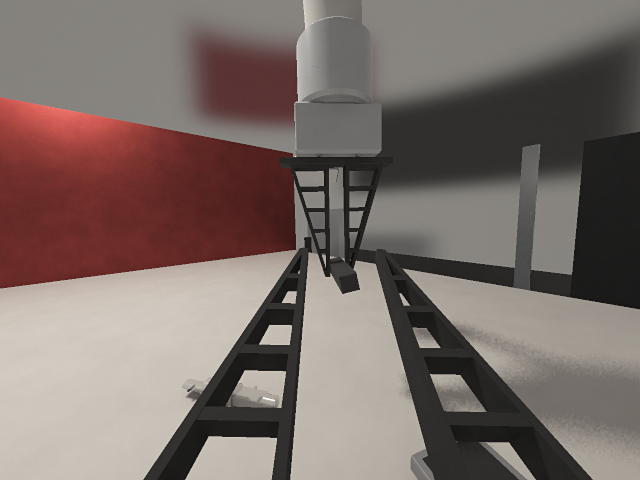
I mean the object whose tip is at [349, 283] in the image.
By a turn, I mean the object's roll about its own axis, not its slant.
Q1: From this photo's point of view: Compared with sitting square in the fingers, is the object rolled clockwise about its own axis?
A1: No

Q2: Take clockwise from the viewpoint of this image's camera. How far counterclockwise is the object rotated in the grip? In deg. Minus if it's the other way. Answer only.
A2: 11.6

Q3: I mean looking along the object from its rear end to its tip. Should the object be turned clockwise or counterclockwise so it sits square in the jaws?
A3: Counterclockwise
